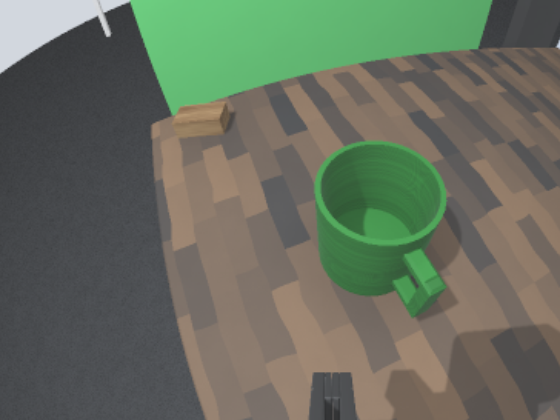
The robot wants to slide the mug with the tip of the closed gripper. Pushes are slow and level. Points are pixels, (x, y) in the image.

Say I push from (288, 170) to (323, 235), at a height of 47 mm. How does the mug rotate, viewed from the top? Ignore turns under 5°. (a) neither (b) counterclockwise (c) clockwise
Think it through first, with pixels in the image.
In the image, it goes mostly down.
The center of mass is at (377, 233). Projected to the push's height, it's at (380, 222).
The push's line passes left of the center of mass.
Pushing down, left of the center of mass, turns it counterclockwise.
Answer: b
